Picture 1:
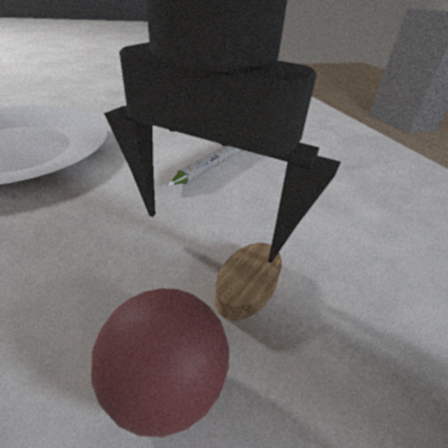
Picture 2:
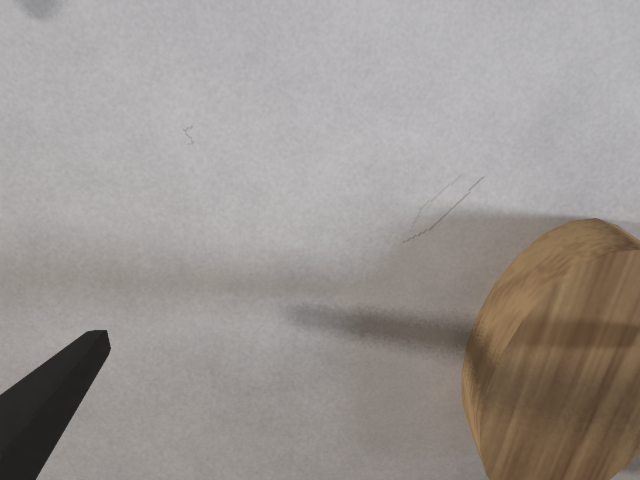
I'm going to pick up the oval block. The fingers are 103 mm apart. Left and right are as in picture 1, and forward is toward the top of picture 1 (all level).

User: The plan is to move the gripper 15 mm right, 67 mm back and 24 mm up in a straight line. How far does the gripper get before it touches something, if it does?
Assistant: All the way
